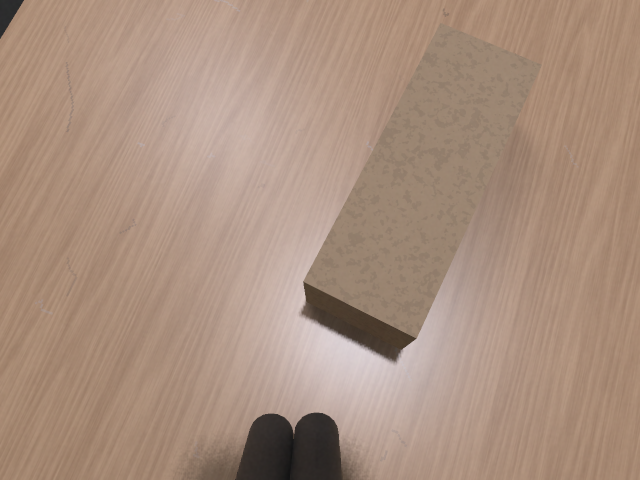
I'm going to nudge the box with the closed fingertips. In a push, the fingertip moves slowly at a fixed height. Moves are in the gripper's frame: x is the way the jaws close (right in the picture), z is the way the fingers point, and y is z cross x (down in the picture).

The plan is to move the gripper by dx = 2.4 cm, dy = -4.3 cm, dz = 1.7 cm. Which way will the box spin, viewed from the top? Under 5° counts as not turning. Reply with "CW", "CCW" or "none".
none

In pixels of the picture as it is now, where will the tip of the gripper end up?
(368, 295)
